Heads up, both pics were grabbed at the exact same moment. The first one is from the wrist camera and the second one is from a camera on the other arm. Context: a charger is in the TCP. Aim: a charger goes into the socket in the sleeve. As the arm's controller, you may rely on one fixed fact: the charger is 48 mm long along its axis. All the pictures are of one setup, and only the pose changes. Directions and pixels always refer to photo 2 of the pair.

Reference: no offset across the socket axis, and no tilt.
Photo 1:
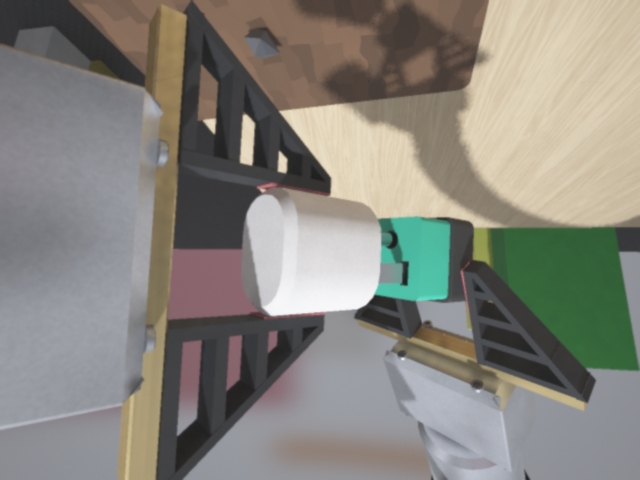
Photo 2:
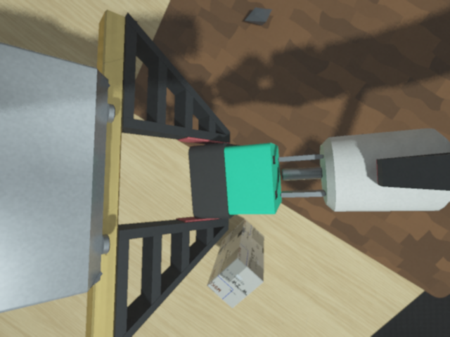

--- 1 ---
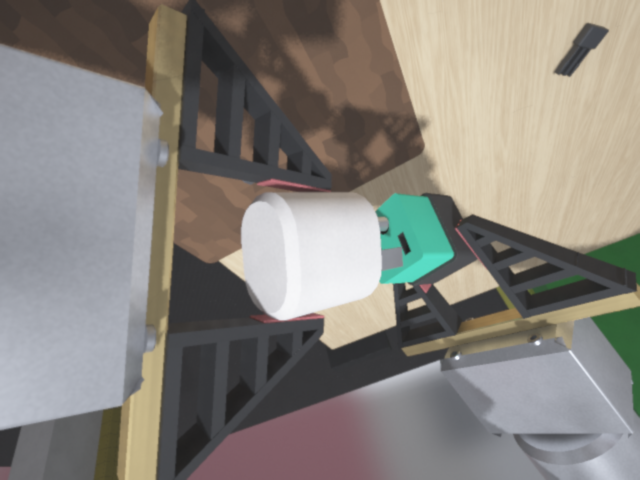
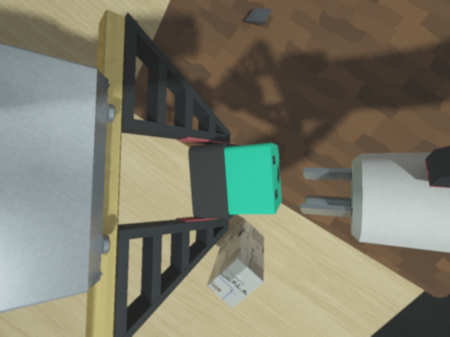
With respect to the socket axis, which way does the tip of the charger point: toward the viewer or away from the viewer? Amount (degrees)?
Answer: 8 degrees away

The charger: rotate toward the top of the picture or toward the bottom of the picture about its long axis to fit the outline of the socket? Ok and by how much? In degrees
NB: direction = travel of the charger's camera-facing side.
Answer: 29 degrees down

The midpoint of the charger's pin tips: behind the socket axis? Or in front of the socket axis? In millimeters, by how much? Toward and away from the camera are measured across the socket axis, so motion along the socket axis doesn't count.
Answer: 3.9 mm in front

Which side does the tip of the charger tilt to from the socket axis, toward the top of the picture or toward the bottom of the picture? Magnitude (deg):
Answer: 4 degrees up
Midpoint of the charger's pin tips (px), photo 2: [304, 195]
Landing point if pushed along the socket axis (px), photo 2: [276, 196]
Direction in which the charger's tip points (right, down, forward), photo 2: [-0.90, -0.01, 0.44]
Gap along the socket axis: 9.7 mm

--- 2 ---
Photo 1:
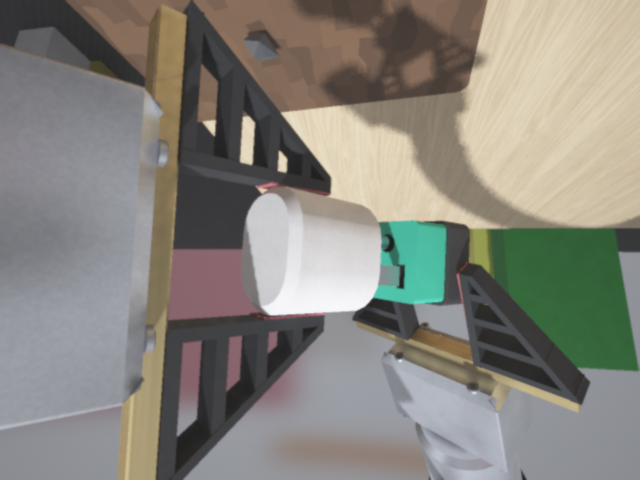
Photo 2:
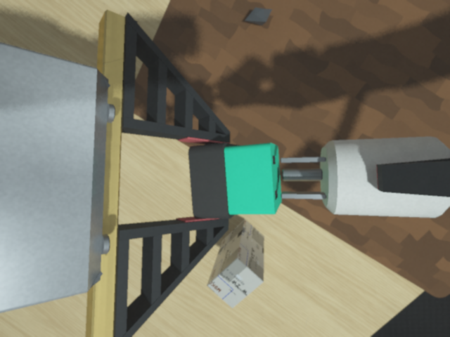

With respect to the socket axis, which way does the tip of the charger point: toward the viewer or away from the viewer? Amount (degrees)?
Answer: 2 degrees toward

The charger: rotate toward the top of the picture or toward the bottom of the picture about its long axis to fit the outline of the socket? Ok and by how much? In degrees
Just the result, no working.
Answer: 1 degree up

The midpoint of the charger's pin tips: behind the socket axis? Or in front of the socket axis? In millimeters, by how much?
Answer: 0.1 mm behind

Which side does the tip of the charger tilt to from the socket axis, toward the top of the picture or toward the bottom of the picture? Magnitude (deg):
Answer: 3 degrees up
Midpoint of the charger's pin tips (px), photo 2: [281, 176]
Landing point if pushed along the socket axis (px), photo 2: [276, 176]
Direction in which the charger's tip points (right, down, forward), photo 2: [-0.96, 0.01, 0.27]
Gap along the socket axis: 1.9 mm

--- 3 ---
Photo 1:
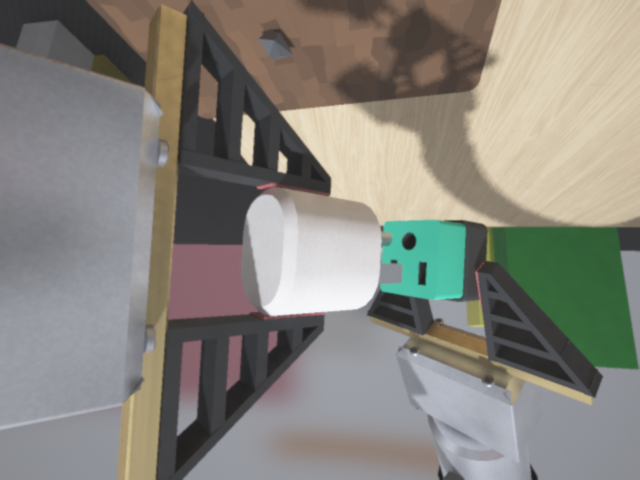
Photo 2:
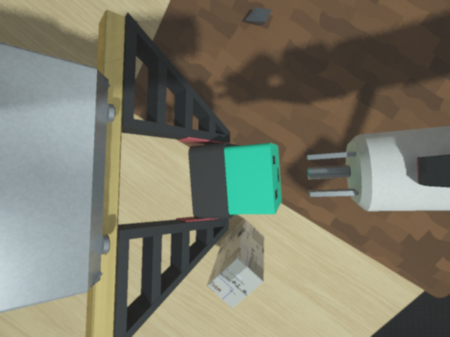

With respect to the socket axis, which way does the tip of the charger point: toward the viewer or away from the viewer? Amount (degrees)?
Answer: 0 degrees

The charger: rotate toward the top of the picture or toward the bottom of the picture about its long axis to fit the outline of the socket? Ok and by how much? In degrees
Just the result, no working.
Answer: 0 degrees

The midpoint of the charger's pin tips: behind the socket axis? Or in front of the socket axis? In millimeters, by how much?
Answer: 0.1 mm in front

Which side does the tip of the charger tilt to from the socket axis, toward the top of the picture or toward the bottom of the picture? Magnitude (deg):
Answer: 0 degrees
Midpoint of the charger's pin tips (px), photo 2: [307, 174]
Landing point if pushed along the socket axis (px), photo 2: [276, 176]
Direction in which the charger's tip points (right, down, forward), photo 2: [-0.95, 0.06, 0.31]
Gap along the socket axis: 11.4 mm
